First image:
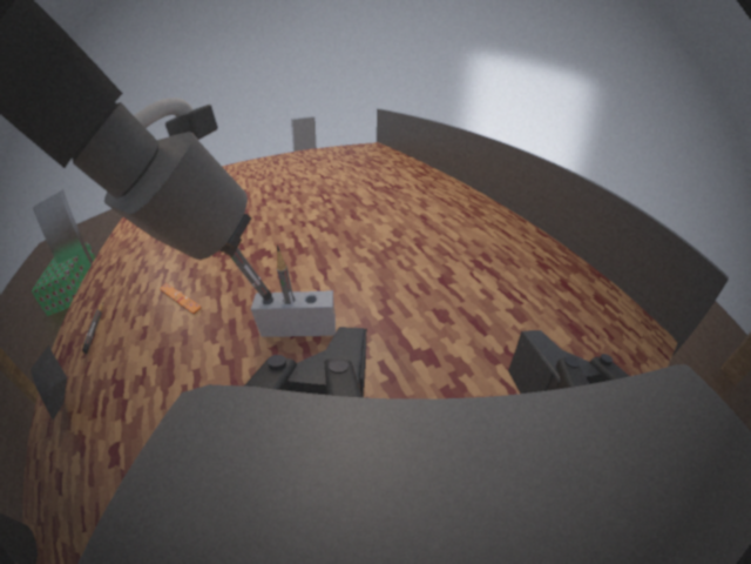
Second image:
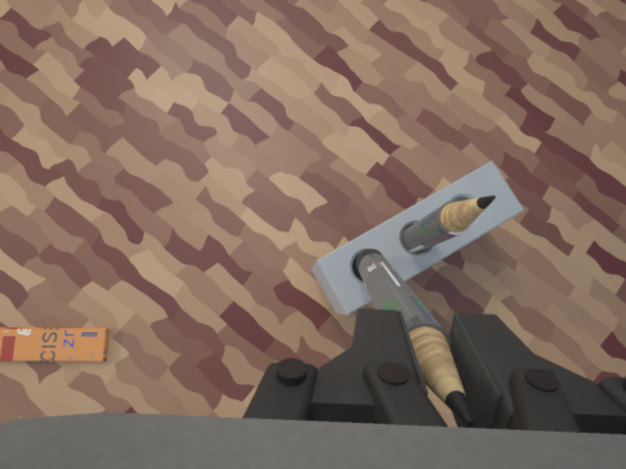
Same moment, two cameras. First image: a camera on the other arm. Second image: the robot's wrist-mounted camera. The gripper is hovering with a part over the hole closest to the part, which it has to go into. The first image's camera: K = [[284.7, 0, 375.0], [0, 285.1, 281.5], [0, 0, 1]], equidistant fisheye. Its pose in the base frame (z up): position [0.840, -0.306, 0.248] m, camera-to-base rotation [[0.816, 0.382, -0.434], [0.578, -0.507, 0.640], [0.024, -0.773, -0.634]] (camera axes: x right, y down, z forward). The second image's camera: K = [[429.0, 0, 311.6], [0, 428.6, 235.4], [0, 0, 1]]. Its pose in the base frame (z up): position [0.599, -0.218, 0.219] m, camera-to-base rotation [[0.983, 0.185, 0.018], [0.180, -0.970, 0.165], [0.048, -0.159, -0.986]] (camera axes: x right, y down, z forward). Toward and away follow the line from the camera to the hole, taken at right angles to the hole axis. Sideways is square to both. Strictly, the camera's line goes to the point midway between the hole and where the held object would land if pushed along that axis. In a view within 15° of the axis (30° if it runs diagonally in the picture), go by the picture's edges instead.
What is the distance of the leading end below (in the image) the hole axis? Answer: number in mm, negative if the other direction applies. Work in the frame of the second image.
-1.5
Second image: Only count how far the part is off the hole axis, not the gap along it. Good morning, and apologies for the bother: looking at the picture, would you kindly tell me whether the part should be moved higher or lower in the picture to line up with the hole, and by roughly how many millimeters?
Lower, by 1.5 mm
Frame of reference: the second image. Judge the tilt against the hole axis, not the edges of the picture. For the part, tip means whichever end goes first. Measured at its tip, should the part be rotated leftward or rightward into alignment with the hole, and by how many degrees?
Leftward, 3°
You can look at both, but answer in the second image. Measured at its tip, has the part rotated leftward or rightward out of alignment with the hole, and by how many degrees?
Rightward, 3°
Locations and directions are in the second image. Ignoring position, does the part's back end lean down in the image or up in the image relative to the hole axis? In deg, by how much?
18° down
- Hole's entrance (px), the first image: x=267, y=300
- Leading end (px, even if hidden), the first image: x=268, y=296
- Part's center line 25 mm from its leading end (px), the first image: x=257, y=283
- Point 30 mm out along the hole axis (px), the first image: x=261, y=278
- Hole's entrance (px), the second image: x=367, y=266
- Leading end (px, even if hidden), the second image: x=370, y=261
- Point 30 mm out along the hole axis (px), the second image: x=383, y=258
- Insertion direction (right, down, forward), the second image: [-0.05, 0.16, 0.99]
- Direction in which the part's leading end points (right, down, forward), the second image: [0.00, -0.15, 0.99]
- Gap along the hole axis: 3.9 mm
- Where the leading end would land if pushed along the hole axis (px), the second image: x=368, y=262
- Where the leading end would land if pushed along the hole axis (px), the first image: x=268, y=299
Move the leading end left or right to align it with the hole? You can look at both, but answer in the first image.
Left
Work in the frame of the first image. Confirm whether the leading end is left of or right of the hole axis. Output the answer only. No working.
Right
